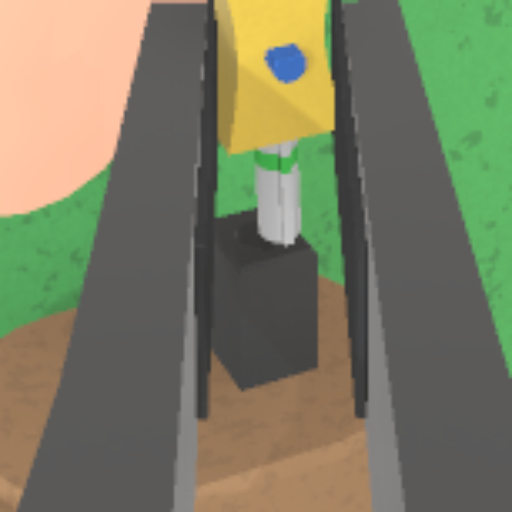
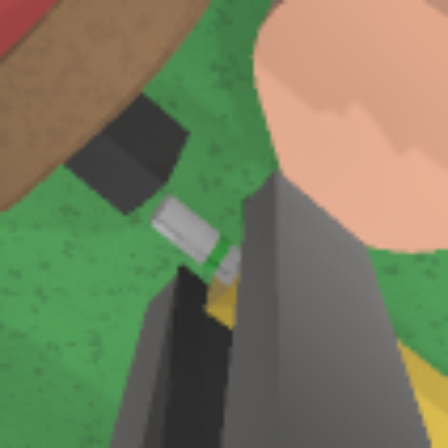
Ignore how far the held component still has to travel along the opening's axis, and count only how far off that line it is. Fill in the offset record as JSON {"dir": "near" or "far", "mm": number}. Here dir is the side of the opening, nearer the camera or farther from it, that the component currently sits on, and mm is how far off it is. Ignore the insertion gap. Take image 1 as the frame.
{"dir": "near", "mm": 2}

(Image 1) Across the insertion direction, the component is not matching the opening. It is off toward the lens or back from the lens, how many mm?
Toward the lens, 2 mm.

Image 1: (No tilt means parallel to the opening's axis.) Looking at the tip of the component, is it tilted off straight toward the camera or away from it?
Away

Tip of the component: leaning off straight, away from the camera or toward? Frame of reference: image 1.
Away

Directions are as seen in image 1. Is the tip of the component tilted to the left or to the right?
The tip is tilted to the right.

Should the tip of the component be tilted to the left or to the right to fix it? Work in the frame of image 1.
The tip should be tilted to the left.

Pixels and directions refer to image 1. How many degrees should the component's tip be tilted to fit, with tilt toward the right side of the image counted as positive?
-2°

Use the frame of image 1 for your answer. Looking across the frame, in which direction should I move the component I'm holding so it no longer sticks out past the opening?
To the left.
